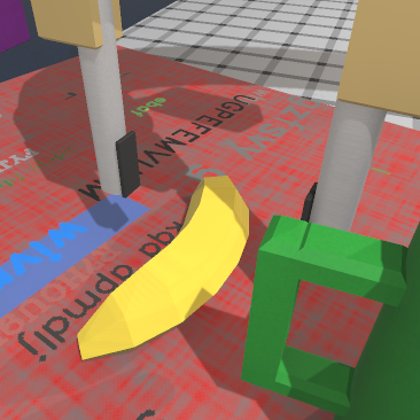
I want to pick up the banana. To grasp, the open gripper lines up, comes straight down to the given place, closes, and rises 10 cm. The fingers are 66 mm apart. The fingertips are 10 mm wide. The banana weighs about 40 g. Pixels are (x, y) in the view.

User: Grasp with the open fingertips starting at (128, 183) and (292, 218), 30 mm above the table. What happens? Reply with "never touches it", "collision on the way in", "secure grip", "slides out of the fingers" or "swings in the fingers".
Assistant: never touches it
